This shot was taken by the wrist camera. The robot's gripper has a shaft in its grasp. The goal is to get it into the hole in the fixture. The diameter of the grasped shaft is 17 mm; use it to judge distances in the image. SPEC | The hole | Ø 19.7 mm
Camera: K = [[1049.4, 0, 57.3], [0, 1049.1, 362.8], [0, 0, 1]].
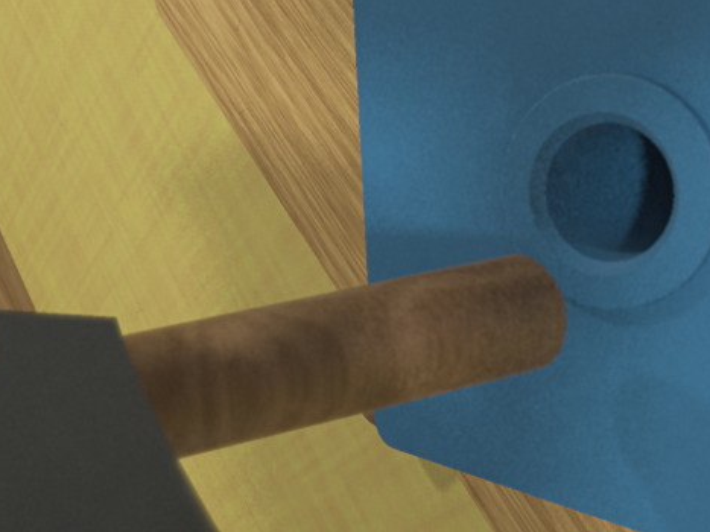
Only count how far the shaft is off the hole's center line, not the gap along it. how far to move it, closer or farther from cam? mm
closer, 9 mm
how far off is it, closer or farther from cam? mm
farther, 9 mm
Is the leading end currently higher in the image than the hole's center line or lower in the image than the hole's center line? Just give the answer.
Lower
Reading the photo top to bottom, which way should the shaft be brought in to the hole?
Toward the top
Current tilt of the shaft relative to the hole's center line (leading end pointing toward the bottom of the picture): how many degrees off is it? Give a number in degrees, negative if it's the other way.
3.6
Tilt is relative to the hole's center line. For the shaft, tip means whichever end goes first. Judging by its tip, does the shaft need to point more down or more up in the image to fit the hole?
up
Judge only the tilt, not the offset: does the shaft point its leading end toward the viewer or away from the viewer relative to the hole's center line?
Toward
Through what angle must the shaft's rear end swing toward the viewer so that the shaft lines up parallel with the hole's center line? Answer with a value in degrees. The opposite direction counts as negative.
7.7
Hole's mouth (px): [598, 195]
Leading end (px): [530, 310]
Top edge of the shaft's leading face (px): [518, 265]
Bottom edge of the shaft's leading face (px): [541, 356]
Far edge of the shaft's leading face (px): [498, 318]
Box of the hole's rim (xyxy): [538, 124, 666, 264]
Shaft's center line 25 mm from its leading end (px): [384, 343]
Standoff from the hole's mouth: 9 mm
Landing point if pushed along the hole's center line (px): [570, 297]
